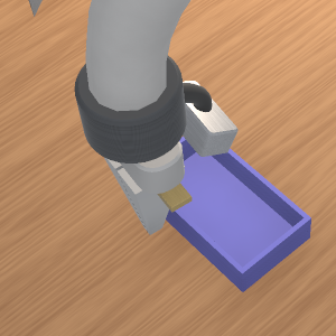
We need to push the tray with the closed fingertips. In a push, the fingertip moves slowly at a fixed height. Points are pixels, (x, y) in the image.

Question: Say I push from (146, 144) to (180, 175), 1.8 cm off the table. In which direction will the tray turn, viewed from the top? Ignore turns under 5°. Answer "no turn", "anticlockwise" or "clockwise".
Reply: no turn
